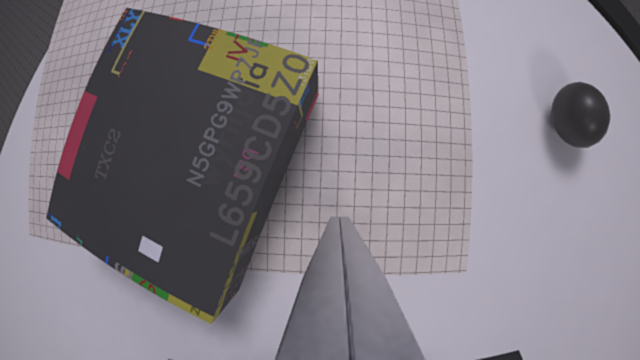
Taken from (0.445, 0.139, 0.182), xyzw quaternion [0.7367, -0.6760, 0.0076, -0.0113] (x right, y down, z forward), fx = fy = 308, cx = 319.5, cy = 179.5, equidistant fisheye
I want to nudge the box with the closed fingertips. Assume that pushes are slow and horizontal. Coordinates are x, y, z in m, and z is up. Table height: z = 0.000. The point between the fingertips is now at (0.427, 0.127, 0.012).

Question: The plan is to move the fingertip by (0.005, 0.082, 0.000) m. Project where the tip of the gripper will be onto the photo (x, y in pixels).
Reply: (199, 199)

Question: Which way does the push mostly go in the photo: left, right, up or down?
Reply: left

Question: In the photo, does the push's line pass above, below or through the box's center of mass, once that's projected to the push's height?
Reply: Below it

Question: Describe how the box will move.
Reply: It slides, and turns clockwise by about 20° (seen from above).
